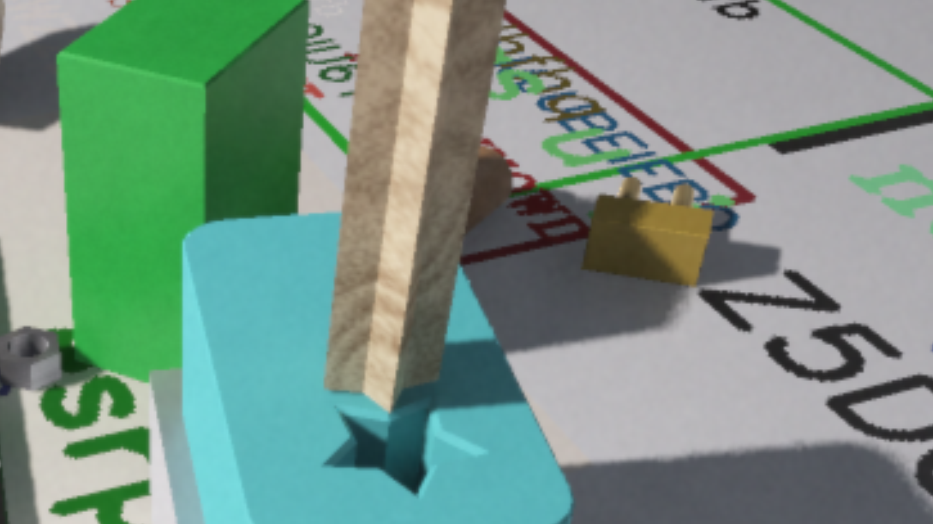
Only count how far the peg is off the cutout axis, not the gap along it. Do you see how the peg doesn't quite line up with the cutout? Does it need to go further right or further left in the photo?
It needs to go further right.
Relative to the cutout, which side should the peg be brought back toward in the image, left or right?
Right
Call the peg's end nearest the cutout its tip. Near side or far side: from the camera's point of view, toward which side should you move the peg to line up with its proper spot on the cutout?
Near side
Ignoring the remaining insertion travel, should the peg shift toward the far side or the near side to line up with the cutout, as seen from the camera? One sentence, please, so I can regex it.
It should shift toward the near side.
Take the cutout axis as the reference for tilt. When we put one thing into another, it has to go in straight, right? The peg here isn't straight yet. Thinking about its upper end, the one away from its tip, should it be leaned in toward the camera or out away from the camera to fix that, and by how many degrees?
Out away from the camera, 5.0 degrees.
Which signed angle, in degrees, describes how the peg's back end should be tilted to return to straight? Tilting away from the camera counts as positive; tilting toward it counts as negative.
+5.0°
